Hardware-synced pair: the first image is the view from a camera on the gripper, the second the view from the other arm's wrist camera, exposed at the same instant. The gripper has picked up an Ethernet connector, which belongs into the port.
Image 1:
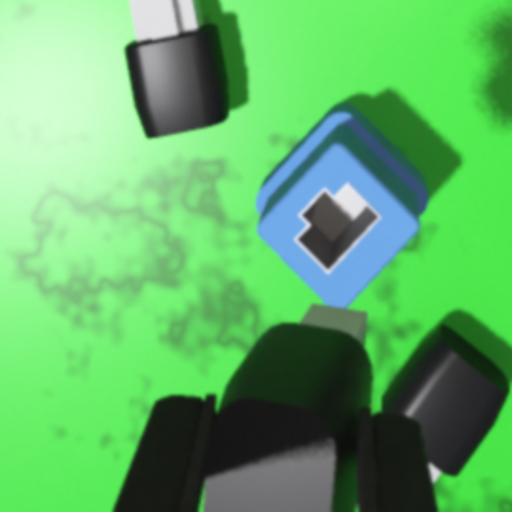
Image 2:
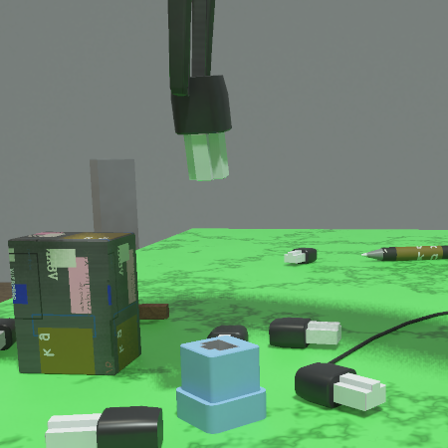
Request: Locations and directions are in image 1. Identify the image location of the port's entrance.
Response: (337, 228)
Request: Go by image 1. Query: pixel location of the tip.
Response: (335, 359)
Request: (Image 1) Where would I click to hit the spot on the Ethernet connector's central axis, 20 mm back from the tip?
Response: (298, 434)
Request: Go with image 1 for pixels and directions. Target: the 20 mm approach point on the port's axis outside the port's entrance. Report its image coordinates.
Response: (331, 269)
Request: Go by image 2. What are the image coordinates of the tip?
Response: (209, 178)
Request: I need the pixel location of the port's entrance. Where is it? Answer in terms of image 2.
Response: (219, 345)
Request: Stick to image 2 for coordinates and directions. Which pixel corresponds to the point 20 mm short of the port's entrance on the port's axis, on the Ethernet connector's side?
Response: (217, 287)
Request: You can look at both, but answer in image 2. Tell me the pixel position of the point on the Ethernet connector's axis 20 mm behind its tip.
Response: (202, 116)
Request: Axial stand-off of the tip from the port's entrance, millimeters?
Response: 57 mm
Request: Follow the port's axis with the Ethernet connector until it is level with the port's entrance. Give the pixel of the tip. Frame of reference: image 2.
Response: (215, 343)
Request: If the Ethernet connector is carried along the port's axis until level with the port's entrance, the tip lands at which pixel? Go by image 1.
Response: (351, 215)
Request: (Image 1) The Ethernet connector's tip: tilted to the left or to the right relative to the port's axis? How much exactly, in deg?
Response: 8.1 degrees right
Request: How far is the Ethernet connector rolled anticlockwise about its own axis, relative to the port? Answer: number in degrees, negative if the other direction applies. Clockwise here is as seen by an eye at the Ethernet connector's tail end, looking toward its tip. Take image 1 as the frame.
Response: +38.9
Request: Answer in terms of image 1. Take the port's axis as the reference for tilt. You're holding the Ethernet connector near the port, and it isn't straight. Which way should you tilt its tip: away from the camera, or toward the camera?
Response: toward
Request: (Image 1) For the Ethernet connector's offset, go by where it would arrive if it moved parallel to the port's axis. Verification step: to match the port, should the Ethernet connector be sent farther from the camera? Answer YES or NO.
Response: YES
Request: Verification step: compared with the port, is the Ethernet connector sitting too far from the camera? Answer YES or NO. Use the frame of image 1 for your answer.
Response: NO
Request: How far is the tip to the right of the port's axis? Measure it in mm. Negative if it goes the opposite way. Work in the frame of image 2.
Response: -1
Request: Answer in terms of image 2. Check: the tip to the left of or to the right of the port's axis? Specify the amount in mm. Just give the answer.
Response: 1 mm left
